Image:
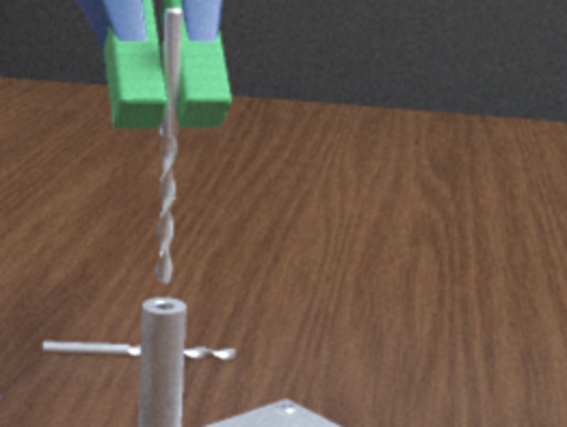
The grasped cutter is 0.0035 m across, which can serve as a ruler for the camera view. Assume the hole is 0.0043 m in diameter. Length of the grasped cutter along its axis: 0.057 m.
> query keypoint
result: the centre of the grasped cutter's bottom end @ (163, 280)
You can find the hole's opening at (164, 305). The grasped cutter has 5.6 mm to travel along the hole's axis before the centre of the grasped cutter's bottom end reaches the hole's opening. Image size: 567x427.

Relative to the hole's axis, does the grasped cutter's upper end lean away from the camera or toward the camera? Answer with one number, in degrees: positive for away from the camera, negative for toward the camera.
0
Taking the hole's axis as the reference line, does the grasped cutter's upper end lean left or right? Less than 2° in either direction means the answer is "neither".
neither
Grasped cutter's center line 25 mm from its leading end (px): (167, 164)
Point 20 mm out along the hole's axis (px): (167, 215)
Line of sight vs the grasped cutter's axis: 70°
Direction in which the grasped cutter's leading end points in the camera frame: [-0.05, 0.95, 0.30]
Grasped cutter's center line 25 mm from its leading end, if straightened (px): (167, 164)
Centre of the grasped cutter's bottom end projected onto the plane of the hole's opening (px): (162, 305)
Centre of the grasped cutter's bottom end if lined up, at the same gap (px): (165, 280)
